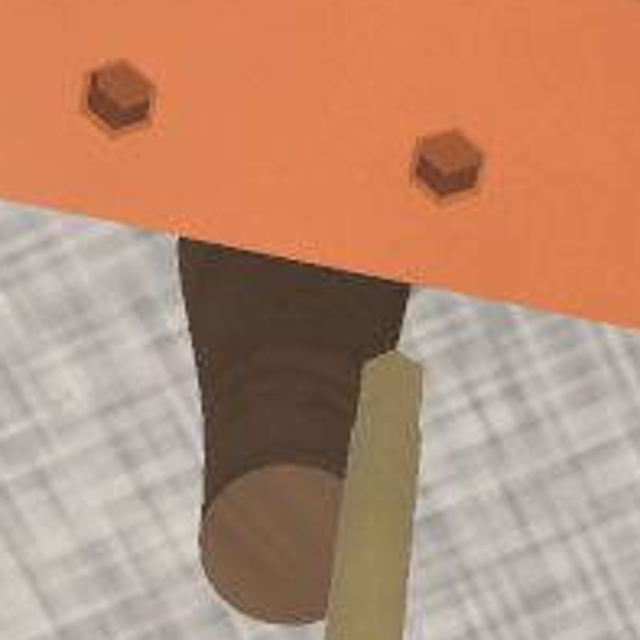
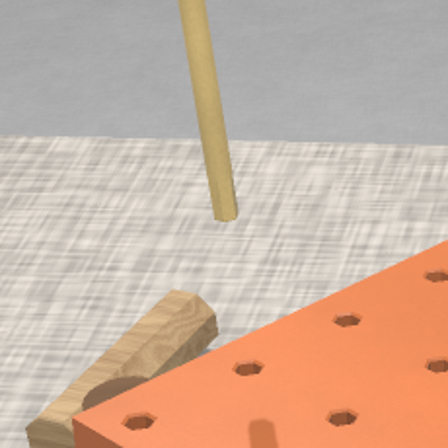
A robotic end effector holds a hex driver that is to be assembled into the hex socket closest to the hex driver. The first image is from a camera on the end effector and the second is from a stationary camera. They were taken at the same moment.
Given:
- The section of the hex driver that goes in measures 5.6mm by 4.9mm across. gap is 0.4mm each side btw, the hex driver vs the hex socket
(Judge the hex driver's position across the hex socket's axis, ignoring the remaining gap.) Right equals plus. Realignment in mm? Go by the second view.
2.3 mm
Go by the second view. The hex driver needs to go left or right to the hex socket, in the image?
Right
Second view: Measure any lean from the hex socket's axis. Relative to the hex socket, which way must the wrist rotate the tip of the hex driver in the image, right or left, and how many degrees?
Left, 4.4 degrees
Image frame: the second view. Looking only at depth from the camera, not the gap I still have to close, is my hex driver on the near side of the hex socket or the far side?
It's on the far side.
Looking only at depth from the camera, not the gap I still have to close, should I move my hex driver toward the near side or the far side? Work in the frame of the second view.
Toward the near side.
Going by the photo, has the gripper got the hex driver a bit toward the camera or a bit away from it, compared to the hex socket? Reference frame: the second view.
A bit away from the camera, 5.5 mm.
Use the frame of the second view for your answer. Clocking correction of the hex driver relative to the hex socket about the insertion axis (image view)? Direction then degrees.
CW 8.7 deg
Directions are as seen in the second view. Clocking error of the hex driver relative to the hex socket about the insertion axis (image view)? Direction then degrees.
CCW 8.7 deg
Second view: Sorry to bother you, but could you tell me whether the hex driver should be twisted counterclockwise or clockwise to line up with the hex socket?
Clockwise
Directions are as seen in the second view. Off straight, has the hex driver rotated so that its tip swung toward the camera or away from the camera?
Toward the camera
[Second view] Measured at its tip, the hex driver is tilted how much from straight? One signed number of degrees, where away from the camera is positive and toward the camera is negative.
-3.2°
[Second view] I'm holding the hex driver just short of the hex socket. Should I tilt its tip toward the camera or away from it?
Away from the camera.
